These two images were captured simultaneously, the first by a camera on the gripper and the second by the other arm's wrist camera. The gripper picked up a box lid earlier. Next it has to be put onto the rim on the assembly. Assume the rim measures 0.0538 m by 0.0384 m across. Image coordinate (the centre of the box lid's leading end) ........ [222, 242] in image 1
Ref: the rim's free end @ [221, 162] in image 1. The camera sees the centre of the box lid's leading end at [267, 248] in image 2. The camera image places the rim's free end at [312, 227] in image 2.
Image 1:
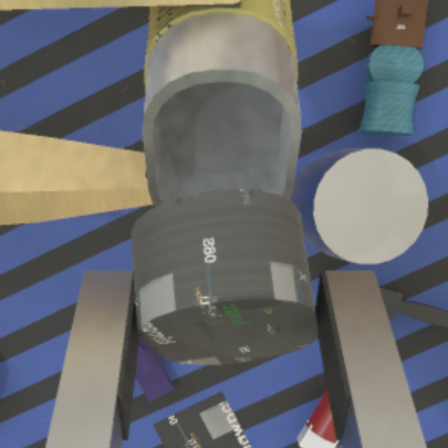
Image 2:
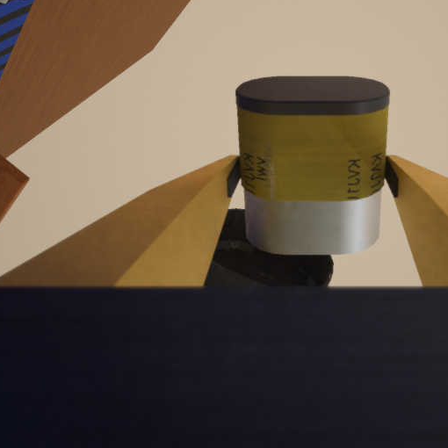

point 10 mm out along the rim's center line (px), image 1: [221, 190]
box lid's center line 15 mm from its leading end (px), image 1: [228, 294]
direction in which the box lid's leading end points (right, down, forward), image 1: [-0.09, -0.95, 0.31]
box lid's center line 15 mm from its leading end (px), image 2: [258, 274]
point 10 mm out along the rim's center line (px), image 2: [312, 248]
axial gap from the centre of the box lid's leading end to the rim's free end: 1.01 cm
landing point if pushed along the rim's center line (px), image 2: [266, 226]
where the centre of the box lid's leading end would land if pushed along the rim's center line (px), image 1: [222, 214]

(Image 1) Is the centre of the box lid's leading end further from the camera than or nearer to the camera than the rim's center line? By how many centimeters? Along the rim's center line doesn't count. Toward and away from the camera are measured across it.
further, 1.90 cm

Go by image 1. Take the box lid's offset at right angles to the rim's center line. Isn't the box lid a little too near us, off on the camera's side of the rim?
No

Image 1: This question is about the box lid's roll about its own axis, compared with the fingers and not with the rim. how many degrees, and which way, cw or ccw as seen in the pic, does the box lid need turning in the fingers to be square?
11° cw

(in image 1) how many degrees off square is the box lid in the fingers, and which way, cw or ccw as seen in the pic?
11° ccw

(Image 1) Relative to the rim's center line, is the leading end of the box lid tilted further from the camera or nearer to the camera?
nearer

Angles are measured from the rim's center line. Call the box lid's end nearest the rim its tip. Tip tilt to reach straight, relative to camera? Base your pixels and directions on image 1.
17° away from the camera.

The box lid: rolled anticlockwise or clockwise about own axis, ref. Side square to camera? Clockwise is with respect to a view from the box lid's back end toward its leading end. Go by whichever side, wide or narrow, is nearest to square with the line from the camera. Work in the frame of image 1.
anticlockwise

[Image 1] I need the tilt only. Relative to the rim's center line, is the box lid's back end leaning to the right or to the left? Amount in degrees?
right, 5°

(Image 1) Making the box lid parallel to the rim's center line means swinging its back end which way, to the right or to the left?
left

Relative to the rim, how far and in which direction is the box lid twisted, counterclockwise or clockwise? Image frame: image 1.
It's twisted 12° counterclockwise.
